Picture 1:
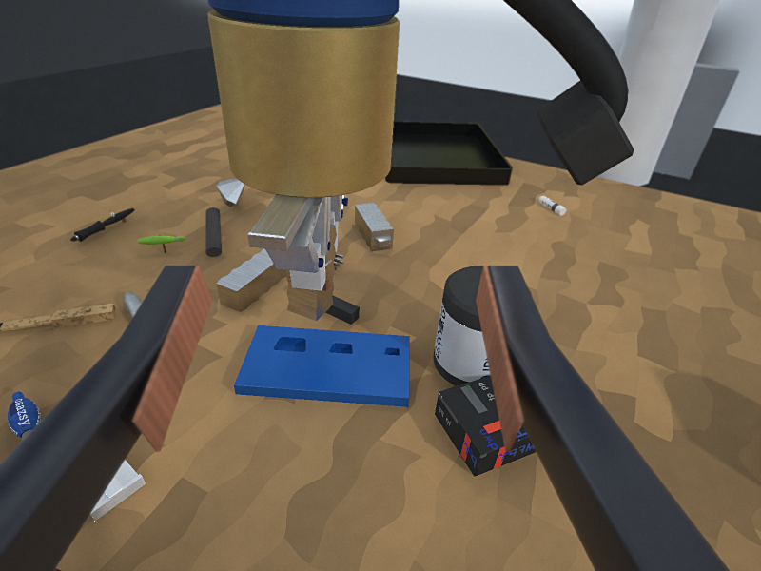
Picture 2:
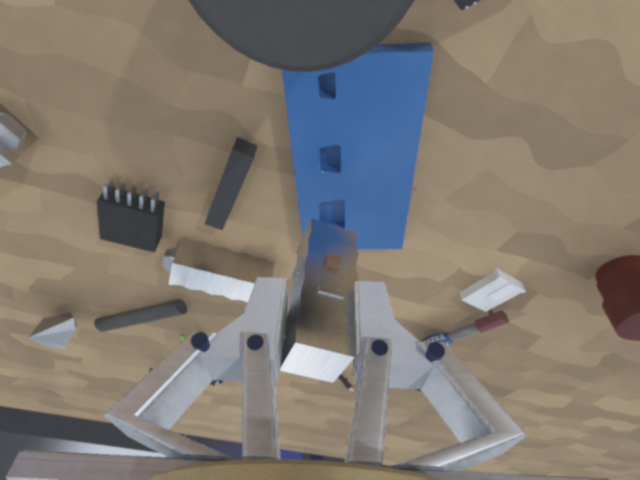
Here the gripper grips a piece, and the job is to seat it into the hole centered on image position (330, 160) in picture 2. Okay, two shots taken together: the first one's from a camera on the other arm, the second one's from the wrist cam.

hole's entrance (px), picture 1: [341, 347]
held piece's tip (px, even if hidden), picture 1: [310, 314]
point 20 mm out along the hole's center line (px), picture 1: [341, 322]
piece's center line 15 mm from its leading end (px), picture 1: [310, 293]
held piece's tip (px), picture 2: [327, 232]
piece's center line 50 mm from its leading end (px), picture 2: [317, 344]
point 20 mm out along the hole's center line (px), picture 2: [328, 191]
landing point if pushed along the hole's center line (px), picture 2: [328, 194]
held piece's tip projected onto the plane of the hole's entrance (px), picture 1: [312, 344]
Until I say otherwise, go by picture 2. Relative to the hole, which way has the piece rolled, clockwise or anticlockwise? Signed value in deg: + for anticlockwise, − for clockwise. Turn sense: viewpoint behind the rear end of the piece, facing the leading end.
-21.8
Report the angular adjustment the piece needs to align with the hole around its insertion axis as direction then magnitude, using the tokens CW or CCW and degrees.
CCW 21.8
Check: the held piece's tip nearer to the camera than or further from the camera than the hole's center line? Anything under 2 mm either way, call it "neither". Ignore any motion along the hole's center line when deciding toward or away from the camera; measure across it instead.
further
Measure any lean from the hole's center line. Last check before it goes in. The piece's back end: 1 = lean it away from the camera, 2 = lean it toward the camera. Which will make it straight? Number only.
1
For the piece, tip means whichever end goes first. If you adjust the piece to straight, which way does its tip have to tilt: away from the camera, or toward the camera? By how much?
Toward the camera, 2.3 degrees
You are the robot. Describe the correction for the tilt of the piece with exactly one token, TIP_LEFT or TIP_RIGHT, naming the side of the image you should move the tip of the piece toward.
TIP_LEFT
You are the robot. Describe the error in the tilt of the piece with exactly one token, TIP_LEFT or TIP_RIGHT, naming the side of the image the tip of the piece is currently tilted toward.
TIP_RIGHT
